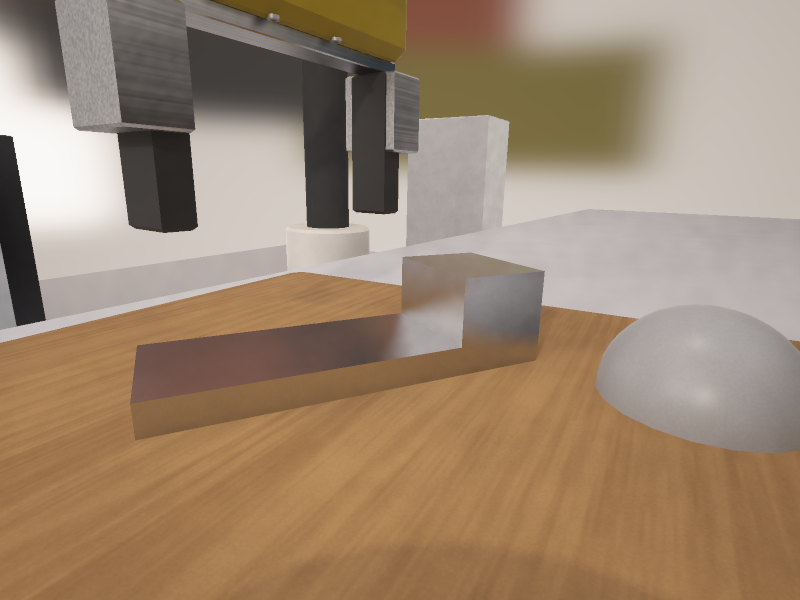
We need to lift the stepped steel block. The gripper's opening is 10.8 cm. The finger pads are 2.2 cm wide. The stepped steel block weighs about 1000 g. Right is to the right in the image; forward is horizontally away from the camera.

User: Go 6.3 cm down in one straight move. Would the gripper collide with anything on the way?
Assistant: Yes.
